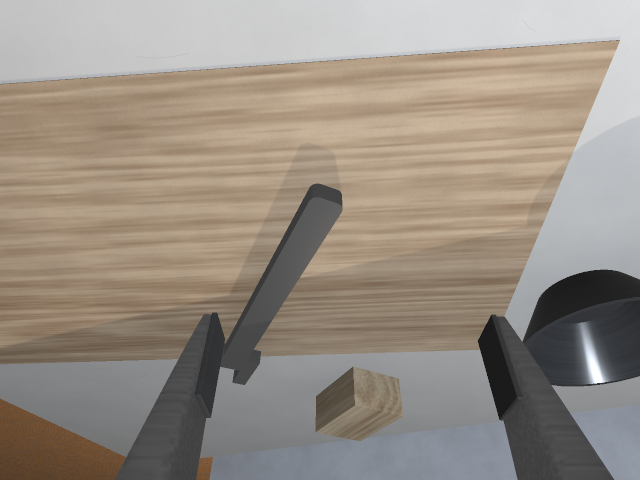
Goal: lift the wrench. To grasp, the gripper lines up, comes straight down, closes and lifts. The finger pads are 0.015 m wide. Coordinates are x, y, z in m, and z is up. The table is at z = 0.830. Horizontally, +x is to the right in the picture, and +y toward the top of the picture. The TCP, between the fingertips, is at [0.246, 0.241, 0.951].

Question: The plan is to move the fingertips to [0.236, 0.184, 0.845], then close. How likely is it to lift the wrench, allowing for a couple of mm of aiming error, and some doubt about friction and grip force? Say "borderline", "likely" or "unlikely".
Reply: unlikely

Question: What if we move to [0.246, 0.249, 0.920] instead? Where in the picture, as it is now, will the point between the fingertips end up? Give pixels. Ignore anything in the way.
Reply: [349, 236]

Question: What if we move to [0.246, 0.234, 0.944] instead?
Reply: [351, 319]

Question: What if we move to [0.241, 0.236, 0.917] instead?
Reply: [335, 256]

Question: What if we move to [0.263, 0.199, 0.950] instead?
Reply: [391, 384]

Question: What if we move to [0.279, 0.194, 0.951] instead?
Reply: [430, 391]

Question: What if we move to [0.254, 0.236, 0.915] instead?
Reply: [369, 251]

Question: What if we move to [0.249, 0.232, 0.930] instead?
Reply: [357, 290]

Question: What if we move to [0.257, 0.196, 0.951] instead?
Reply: [373, 388]
